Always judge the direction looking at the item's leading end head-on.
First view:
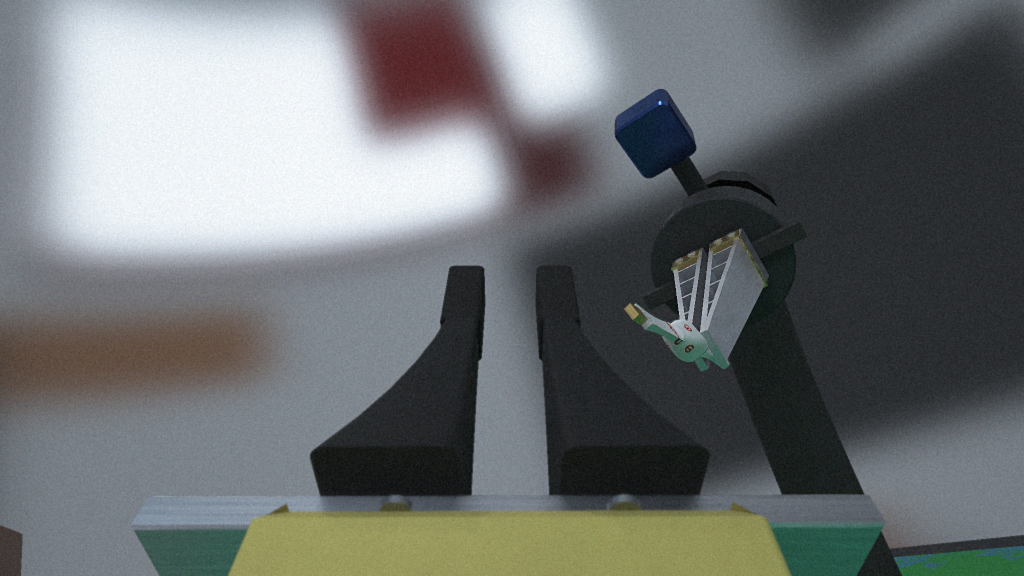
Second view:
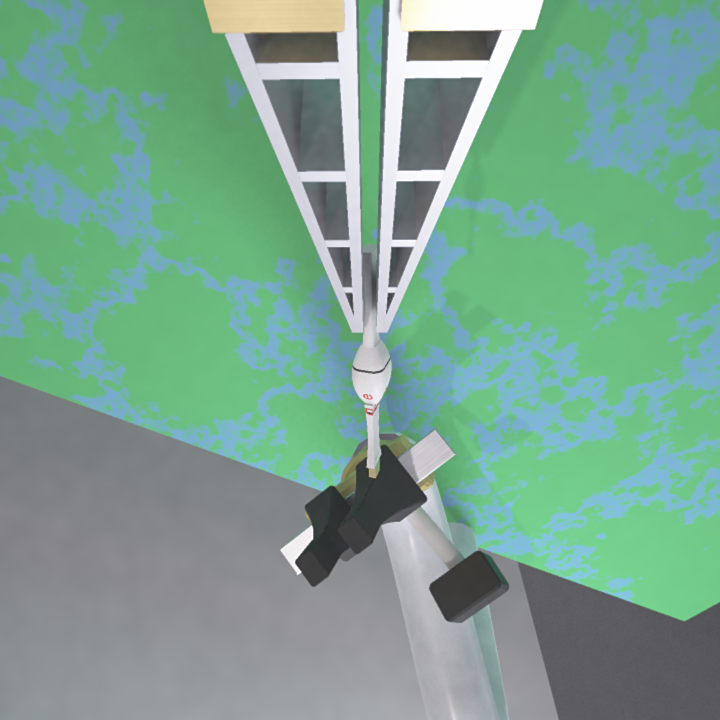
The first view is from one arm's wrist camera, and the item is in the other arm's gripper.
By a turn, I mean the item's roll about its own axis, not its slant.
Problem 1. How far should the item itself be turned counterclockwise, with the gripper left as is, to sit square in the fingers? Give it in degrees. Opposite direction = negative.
-18.6
